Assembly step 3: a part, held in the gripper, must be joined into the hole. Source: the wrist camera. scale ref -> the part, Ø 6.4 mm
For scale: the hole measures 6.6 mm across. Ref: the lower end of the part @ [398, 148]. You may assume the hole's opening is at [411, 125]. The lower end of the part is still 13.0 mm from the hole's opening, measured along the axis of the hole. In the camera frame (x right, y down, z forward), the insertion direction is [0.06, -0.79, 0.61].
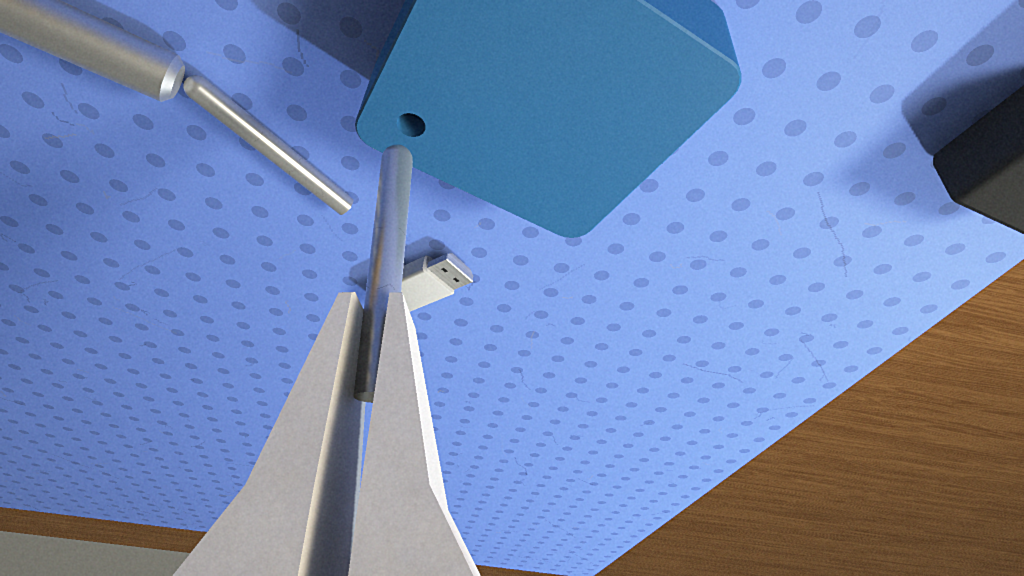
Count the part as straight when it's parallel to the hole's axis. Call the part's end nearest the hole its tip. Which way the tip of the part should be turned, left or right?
It should be turned to the right.
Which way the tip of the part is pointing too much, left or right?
It points too much to the left.
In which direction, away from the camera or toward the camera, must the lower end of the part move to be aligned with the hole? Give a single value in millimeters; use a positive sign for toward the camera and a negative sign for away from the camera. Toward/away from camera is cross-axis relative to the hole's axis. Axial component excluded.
-4
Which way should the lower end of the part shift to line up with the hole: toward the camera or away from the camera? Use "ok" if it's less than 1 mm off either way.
Away
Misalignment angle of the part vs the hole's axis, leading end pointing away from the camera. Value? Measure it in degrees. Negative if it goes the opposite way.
-9
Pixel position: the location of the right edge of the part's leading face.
[405, 149]
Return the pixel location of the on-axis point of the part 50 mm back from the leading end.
[374, 375]
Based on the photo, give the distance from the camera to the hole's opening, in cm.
14.8 cm
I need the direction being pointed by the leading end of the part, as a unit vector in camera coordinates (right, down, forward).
[0.00, -0.89, 0.45]
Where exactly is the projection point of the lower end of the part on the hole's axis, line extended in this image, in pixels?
[401, 163]
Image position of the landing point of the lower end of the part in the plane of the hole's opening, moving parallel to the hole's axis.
[408, 110]
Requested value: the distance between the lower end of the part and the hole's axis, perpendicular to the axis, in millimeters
4 mm
